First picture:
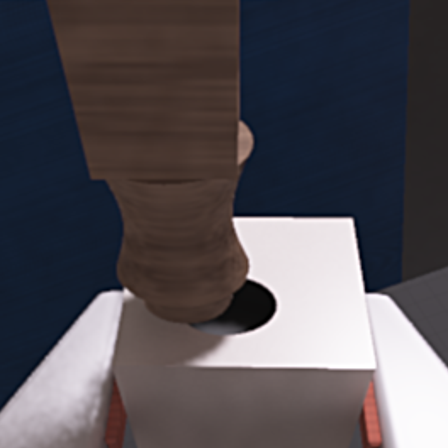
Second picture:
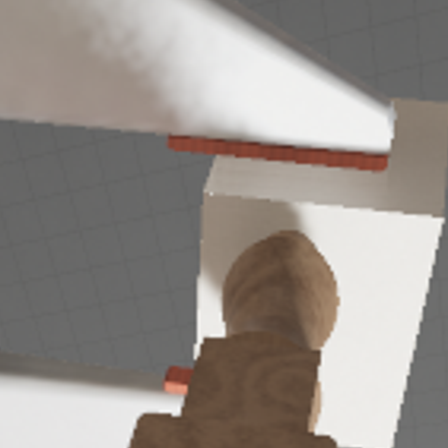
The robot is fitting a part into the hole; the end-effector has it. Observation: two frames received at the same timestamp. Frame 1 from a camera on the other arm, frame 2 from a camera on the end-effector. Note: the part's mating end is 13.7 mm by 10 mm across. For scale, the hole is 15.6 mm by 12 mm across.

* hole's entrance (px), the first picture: (227, 304)
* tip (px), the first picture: (187, 299)
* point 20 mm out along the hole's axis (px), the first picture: (224, 205)
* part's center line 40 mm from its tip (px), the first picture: (159, 46)
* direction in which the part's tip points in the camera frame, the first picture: [0.01, 0.62, 0.78]
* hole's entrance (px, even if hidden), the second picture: (277, 313)
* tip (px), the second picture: (286, 275)
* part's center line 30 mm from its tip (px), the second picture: (255, 407)
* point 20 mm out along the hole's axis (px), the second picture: (257, 398)
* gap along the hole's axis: 0.3 mm
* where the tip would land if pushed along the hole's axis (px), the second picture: (287, 273)
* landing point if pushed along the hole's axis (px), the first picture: (187, 300)
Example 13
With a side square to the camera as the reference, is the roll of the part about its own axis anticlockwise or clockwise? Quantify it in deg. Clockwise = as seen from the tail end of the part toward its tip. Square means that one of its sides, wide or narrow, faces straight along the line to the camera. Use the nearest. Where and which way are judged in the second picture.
anticlockwise, 6°
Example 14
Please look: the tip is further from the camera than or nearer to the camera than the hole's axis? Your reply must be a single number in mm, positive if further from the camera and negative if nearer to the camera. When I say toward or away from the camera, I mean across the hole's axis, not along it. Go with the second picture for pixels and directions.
-6.2
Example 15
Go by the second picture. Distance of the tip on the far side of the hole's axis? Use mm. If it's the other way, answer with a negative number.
-6.2
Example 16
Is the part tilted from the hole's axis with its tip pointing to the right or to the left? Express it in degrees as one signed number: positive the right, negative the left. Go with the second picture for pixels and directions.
0
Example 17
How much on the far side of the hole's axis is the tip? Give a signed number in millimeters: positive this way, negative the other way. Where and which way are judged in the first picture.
+1.3
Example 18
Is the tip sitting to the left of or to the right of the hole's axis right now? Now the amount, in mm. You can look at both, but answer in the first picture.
left, 6.1 mm
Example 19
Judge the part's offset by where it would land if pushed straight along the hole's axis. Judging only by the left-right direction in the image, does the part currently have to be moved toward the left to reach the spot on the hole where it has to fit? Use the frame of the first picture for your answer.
No
